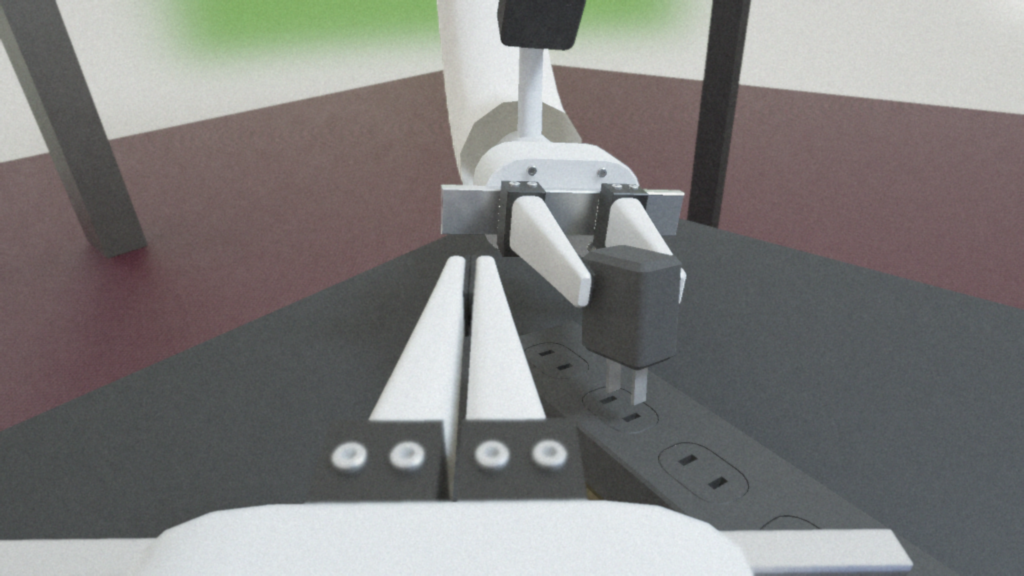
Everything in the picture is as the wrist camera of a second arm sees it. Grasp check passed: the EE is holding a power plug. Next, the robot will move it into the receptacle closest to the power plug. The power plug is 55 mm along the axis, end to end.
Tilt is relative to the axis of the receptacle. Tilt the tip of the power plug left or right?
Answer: Left
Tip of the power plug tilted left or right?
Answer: Right
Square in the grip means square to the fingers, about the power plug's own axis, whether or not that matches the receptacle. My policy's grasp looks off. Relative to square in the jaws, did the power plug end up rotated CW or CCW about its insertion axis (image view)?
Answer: CCW
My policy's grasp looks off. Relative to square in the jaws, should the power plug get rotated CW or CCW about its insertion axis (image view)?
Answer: CW
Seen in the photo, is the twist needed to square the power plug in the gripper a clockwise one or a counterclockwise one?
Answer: It's a clockwise twist.
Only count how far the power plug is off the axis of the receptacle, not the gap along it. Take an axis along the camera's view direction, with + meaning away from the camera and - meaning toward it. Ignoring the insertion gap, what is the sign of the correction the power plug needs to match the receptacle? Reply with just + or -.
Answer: +
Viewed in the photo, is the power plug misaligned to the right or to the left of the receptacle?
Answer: Right
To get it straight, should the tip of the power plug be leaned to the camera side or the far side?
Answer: Lean it 7° to the far side.
